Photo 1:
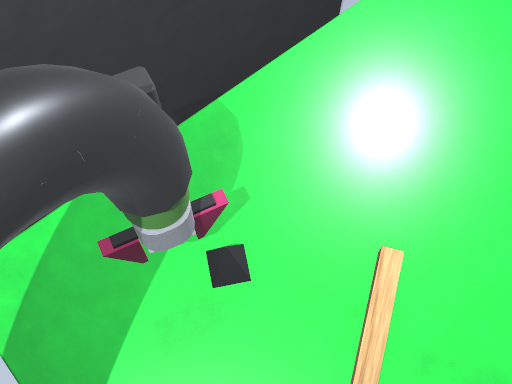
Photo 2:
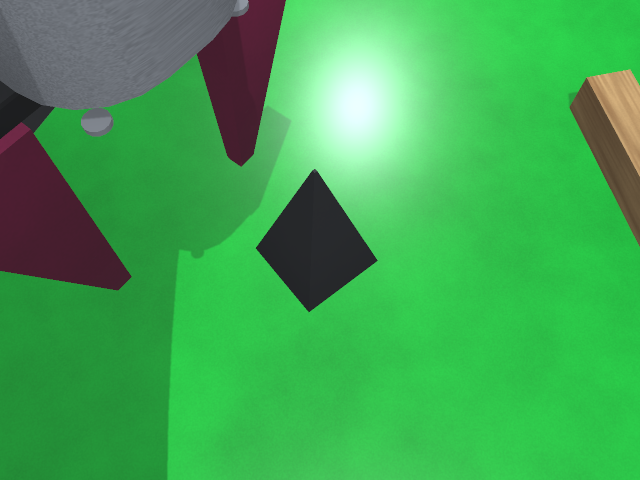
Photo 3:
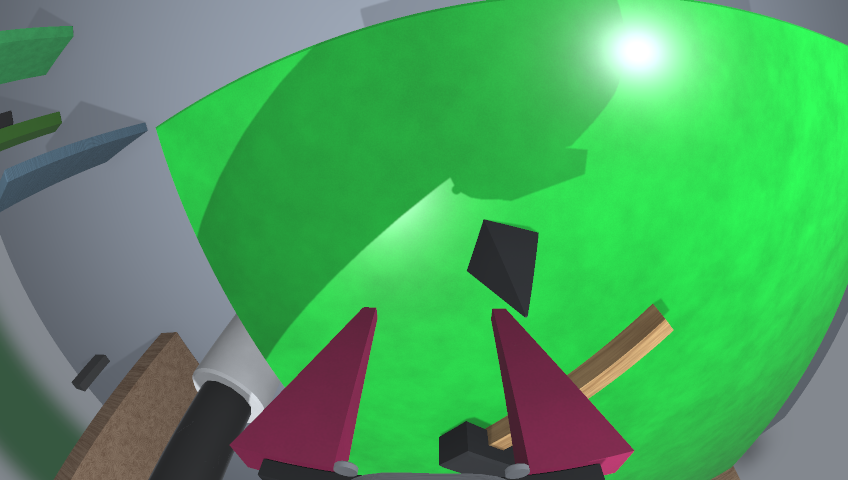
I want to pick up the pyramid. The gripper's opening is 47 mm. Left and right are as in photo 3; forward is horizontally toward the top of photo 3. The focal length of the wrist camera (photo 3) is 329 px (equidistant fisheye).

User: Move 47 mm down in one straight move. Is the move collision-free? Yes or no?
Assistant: Yes

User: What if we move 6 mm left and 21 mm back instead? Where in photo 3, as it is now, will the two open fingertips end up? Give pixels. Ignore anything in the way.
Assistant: [367, 348] and [472, 350]

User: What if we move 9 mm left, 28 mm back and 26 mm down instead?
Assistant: [371, 322] and [461, 324]

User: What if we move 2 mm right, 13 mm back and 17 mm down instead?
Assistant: [389, 312] and [487, 313]
